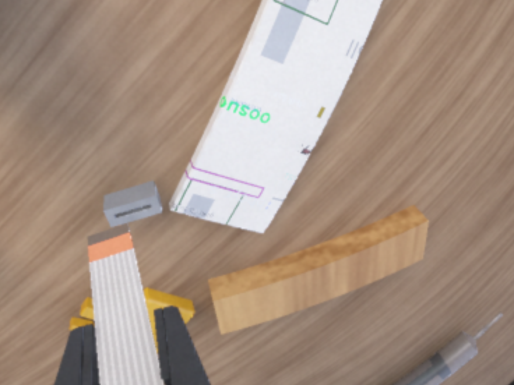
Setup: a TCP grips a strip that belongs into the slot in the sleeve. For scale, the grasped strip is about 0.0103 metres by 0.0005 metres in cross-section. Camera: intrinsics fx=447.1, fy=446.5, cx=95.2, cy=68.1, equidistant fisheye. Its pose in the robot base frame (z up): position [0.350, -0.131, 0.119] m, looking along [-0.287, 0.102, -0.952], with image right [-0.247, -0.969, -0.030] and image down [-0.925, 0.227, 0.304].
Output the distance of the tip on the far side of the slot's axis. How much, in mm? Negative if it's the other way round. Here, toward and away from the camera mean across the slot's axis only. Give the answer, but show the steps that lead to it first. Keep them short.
Tip at (107, 230), slot at (133, 211)
Gap along the axis ≈ 24.8 mm
Pushed straight in, it lands at (108, 177)
Its miss has a component of 35.3 px towards the camera
Scale that way ≈ 2.78 px/mm
Offset = 35.3 / 2.78 = 12.7 mm
=> -12.7
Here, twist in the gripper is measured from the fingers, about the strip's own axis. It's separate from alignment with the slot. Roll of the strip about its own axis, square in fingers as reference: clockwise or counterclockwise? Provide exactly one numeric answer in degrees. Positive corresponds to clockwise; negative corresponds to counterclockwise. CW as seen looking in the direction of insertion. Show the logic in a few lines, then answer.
Across its tip, its midline runs from (87, 237) to (127, 223)
Square in the fingers, that would run from (87, 237) to (127, 223)
So it's rolled about 0°
=> 0
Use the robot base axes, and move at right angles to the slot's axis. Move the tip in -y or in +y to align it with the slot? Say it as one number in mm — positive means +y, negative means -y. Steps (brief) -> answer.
Move right ≈ 6.9 mm, along [-0.19, -0.98, 0.00]
Move away from the camera ≈ 12.7 mm, along [-0.98, 0.19, 0.00]
y: 6.9 × -0.98 + 12.7 × 0.19 = -4.3 mm
=> -4.3
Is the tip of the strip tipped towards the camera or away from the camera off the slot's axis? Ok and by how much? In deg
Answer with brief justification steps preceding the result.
Tip at (107, 230)
30 mm back along its center line: (121, 320)
If it were straight, that would be at (106, 325)
The difference has a component of 3.8 px towards the camera
At about 3.25 px/mm, that's 3.8 / 3.25 = 1.2 mm
Its rear end leans asin(1.2 / 30) = 2° that way, so its tip points away from the camera
=> away, 2 degrees
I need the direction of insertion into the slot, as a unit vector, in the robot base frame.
[0.00, 0.00, -1.00]
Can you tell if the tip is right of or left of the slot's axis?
left
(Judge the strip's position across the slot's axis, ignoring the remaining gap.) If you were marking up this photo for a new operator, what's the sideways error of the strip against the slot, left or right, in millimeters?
Left, 6.9 mm
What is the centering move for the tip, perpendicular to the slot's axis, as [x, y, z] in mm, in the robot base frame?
[-13.8, -4.4, 0.0]
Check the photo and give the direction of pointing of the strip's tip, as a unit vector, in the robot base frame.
[-0.02, 0.10, -0.99]
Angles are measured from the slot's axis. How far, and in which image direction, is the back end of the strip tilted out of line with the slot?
5° to the right
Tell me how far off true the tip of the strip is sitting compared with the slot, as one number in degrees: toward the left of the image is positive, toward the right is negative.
5°
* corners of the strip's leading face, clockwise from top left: (87, 236), (127, 222), (128, 224), (88, 237)
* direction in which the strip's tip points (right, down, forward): [-0.06, -0.26, 0.96]
